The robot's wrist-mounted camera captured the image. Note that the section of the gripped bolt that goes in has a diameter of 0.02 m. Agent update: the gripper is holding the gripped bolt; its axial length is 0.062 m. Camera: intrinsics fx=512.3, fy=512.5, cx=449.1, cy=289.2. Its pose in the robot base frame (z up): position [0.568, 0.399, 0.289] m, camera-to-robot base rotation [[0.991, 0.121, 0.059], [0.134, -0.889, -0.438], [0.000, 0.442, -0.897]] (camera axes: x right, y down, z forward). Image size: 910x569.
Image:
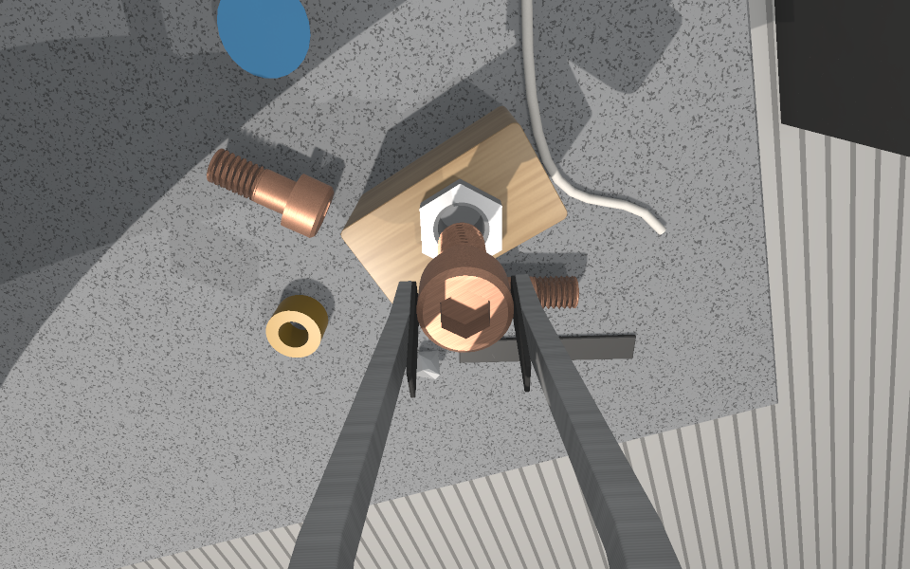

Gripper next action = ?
It's lined up and straight, so slide it straight in.

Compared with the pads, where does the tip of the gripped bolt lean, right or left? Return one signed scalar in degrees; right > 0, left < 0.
0

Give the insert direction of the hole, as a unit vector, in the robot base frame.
[0.00, 0.00, -1.00]

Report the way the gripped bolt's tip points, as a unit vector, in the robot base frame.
[0.00, 0.00, -1.00]

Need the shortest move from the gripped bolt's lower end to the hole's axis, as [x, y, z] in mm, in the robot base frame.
[0.3, 0.0, 0.0]
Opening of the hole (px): (461, 229)
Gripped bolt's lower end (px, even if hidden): (461, 243)
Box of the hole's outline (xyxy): [437, 207, 484, 251]
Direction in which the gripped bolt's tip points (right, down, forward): [0.00, -0.44, 0.90]
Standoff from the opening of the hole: 1.73 cm
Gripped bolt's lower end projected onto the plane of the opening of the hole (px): (460, 229)
